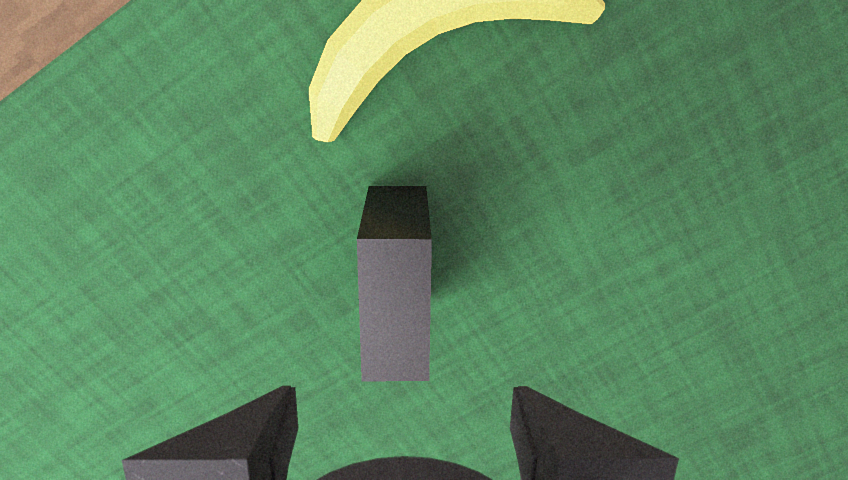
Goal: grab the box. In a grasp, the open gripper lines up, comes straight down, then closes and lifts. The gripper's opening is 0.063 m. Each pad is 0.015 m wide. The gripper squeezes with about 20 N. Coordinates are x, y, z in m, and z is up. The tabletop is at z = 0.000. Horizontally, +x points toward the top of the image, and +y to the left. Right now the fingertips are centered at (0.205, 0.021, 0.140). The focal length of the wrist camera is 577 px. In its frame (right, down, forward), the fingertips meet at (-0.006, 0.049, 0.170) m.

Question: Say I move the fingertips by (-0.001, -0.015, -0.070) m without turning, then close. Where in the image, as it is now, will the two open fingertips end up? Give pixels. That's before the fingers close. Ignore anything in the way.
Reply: (365, 298) and (519, 299)

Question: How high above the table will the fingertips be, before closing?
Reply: 0.070 m

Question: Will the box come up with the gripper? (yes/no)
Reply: no
